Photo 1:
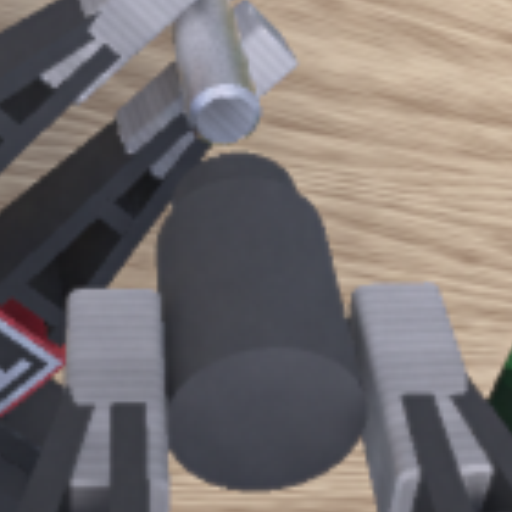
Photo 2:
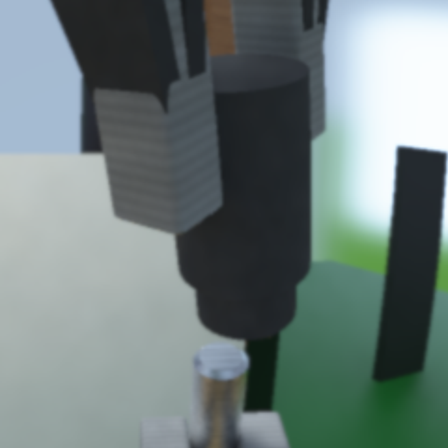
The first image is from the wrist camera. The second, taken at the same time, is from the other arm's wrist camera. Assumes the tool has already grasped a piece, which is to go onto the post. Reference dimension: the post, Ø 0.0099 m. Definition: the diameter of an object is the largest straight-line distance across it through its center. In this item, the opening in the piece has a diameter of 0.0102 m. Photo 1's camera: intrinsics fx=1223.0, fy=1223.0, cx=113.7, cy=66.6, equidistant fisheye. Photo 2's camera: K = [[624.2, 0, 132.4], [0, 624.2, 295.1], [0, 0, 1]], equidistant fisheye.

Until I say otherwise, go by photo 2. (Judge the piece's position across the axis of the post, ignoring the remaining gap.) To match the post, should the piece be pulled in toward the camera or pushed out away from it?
Pushed out

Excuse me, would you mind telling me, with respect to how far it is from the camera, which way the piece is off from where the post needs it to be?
Too near the camera

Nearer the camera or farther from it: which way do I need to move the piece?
Farther from it.

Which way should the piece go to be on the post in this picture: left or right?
left

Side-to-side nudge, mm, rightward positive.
-4 mm

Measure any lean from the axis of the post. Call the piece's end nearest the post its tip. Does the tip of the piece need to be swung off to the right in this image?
No.
